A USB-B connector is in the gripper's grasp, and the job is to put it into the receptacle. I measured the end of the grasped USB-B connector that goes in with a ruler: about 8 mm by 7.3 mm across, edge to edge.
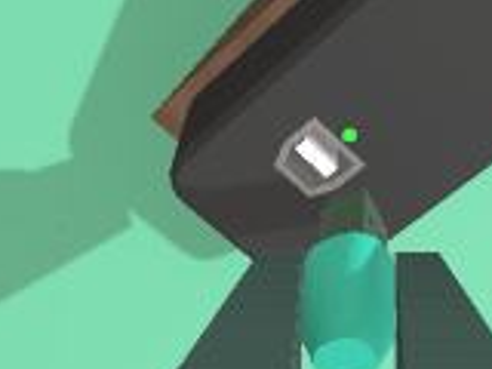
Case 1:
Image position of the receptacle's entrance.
(315, 161)

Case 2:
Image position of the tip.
(353, 217)

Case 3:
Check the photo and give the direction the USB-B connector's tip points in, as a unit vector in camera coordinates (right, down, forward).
[0.04, -0.64, 0.76]

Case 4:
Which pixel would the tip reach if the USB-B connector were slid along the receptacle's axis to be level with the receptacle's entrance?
(354, 196)

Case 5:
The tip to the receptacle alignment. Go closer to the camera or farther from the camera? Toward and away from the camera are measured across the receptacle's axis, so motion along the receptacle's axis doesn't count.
Closer

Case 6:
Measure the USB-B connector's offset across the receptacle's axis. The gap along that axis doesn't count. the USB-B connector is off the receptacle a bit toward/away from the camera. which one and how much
away, 5.3 mm

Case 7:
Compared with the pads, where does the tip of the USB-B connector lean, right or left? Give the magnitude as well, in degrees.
Right, 1.7°

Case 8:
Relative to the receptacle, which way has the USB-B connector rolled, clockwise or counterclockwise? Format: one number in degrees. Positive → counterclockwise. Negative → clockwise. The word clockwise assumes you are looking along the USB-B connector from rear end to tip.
-18.8

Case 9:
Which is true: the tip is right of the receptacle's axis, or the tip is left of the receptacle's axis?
Right

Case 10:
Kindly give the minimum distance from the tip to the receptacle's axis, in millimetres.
8.0 mm
